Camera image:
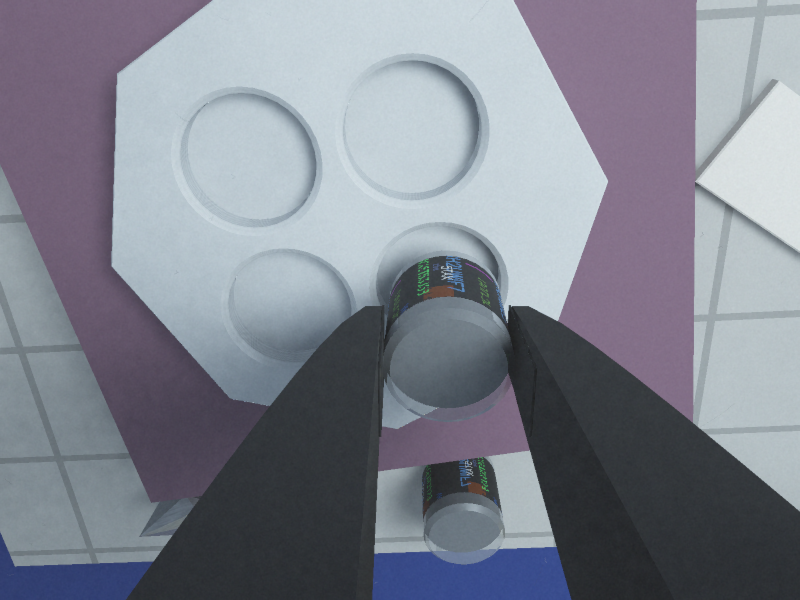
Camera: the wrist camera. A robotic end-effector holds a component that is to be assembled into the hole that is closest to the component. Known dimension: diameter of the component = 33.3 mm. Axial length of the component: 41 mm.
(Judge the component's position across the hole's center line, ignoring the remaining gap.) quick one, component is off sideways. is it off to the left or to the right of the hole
to the right

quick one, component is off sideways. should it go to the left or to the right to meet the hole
to the left

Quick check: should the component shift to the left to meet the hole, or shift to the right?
It should shift to the left.

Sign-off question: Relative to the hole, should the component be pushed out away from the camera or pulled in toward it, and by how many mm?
In toward the camera, 1.6 mm

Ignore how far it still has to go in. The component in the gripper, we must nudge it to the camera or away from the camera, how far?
To the camera, 1.6 mm.
